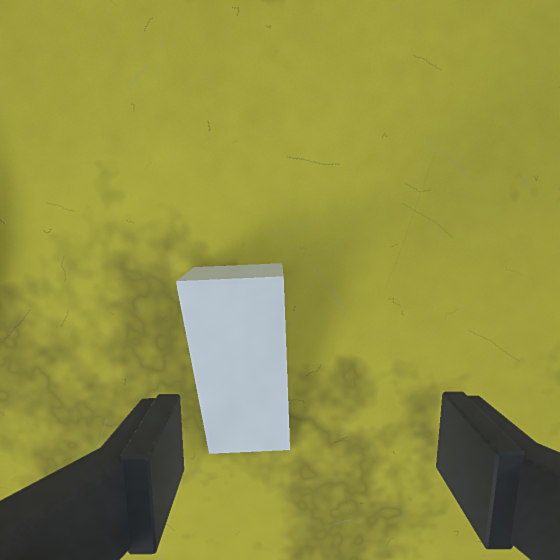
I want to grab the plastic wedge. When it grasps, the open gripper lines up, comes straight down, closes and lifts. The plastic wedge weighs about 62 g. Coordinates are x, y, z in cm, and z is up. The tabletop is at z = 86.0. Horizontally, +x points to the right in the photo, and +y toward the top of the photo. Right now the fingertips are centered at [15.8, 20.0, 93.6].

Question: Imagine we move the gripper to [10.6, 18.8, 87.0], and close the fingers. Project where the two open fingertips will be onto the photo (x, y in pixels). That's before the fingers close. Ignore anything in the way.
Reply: [102, 372] and [261, 371]

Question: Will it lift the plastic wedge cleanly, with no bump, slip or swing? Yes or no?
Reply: No

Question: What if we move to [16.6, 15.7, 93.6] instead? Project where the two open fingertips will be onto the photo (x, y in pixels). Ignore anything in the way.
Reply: [215, 558] and [452, 555]

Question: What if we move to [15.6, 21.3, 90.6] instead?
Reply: [193, 349] and [398, 348]

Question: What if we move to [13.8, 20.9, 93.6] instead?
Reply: [107, 404] and [368, 401]

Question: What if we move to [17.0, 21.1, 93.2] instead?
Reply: [224, 388] and [474, 386]

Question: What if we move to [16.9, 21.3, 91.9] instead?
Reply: [227, 365] and [452, 363]

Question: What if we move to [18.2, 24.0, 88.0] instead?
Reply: [267, 261] and [444, 261]

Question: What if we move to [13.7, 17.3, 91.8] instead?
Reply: [135, 473] and [347, 470]
